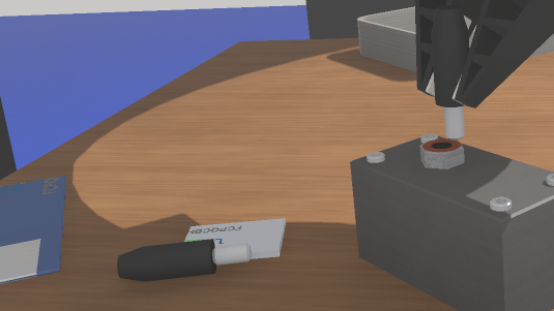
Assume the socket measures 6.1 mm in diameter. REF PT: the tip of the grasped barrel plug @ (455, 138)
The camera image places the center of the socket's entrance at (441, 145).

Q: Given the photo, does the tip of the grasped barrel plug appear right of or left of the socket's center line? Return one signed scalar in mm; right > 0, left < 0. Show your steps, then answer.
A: Lower end at (455, 138), socket at (441, 145)
Gap along the axis ≈ 0.2 mm
Pushed straight in, it lands at (455, 138)
Its miss has a component of 14.2 px right
Scale that way ≈ 3.48 px/mm
Offset = 14.2 / 3.48 = 4.1 mm
=> +4.1

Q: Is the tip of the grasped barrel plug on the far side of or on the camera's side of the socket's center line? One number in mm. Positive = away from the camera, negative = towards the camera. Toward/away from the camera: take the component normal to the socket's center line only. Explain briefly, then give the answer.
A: Lower end at (455, 138), socket at (441, 145)
Gap along the axis ≈ 0.2 mm
Pushed straight in, it lands at (455, 138)
Its miss has a component of 6.1 px away from the camera
Scale that way ≈ 1.16 px/mm
Offset = 6.1 / 1.16 = 5.3 mm
=> +5.3
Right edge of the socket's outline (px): (452, 144)
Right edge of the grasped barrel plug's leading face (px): (462, 137)
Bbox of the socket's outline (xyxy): [431, 141, 452, 149]
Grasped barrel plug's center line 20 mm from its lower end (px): (451, 71)
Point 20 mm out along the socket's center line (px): (437, 77)
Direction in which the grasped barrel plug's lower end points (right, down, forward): [0.07, 0.95, 0.29]
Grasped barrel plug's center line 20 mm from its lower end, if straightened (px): (451, 71)
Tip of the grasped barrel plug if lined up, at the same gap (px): (441, 145)
